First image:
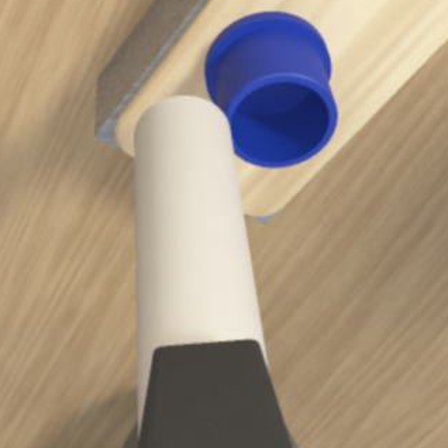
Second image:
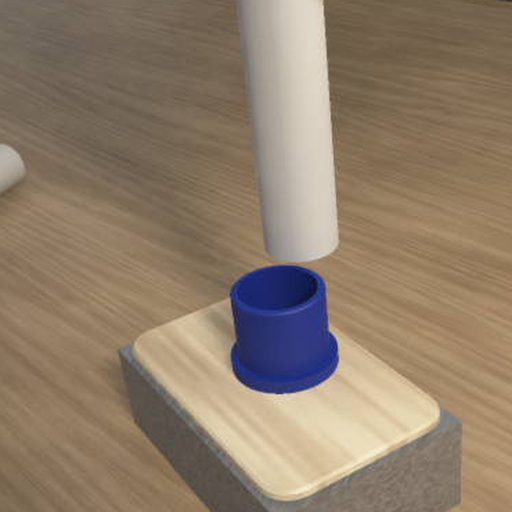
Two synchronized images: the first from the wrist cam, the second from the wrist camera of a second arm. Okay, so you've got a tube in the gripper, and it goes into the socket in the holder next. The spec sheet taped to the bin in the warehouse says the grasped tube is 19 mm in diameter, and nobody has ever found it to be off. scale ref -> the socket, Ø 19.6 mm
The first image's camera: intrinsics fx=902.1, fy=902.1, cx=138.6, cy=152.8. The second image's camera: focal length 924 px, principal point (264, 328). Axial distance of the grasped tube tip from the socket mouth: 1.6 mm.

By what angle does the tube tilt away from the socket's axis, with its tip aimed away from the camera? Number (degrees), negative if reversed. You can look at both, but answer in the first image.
0
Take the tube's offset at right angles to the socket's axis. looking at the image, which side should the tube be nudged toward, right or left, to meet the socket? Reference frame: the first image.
right
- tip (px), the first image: (182, 135)
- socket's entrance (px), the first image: (279, 123)
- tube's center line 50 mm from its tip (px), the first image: (198, 326)
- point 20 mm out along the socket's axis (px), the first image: (295, 187)
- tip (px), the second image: (301, 243)
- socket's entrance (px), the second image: (277, 288)
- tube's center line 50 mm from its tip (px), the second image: (283, 48)
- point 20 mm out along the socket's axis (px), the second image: (269, 213)
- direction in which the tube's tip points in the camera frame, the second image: [0.10, 0.83, 0.55]
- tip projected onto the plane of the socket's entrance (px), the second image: (301, 249)
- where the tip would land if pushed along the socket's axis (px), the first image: (181, 131)
